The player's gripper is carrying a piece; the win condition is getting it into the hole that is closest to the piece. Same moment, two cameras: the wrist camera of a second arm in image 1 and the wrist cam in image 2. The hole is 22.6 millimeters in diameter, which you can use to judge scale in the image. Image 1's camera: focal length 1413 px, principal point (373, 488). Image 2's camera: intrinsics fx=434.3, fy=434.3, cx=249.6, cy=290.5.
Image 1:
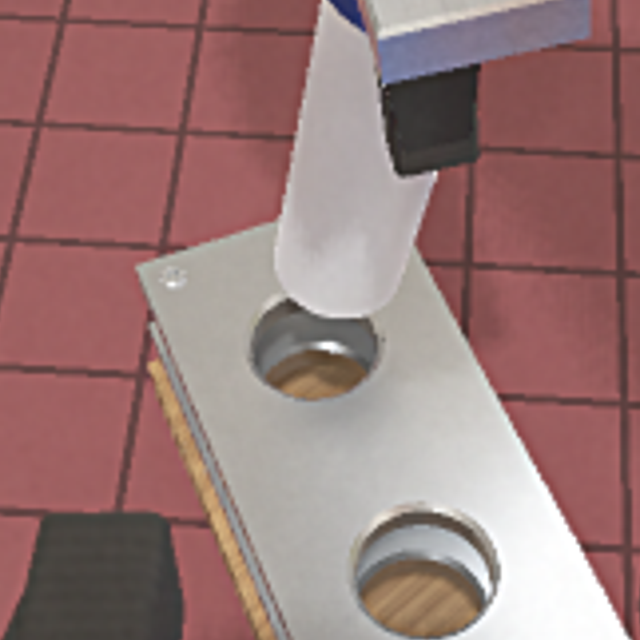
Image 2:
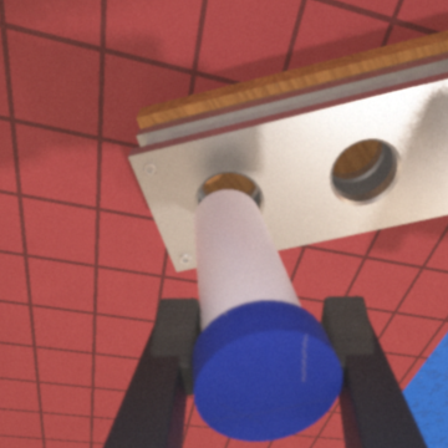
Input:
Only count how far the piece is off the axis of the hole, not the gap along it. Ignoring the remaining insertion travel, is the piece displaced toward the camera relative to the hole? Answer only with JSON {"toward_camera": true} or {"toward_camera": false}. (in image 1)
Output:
{"toward_camera": false}
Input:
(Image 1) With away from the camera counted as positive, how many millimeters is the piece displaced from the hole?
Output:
2 mm
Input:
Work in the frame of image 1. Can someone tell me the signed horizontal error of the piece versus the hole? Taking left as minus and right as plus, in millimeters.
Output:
+4 mm
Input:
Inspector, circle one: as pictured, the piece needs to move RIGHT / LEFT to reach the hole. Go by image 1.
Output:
Left
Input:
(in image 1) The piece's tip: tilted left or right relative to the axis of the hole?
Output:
left
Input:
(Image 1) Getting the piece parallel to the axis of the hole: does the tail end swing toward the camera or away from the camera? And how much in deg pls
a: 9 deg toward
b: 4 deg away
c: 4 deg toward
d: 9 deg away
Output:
b
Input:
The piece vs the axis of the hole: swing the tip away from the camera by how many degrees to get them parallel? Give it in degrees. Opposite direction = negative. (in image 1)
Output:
-4
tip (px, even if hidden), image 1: (337, 266)
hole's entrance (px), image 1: (314, 341)
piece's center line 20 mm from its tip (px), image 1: (356, 193)
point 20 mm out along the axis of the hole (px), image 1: (311, 271)
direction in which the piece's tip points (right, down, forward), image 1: [-0.17, 0.42, 0.89]
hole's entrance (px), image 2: (229, 204)
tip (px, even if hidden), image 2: (227, 221)
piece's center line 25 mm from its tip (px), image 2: (236, 257)
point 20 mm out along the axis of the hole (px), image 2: (230, 235)
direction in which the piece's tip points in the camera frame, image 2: [-0.14, -0.52, 0.84]
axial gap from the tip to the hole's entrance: 19 mm
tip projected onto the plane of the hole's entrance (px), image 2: (226, 192)
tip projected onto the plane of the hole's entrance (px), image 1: (338, 332)
